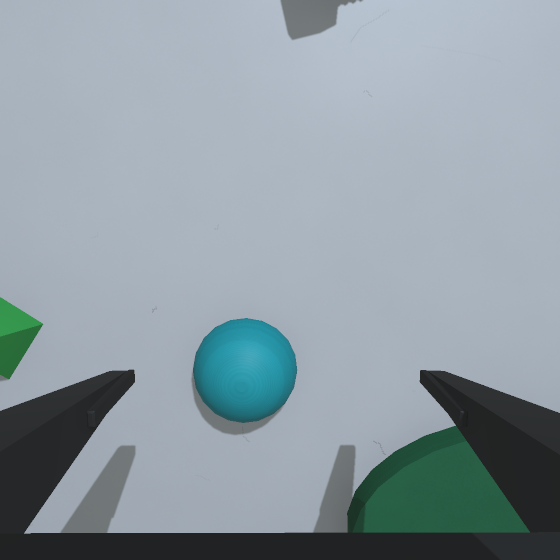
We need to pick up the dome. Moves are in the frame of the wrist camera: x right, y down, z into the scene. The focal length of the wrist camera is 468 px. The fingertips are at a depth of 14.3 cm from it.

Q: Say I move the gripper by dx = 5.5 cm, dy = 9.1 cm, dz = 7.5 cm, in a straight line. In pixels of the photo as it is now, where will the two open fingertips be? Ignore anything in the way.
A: (303, 537) and (489, 537)

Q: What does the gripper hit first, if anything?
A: The oval plastic block

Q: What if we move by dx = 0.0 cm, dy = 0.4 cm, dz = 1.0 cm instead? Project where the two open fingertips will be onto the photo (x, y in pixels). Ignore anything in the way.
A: (145, 381) and (410, 381)

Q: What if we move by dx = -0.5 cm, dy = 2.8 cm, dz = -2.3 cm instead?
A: (88, 505) and (428, 504)
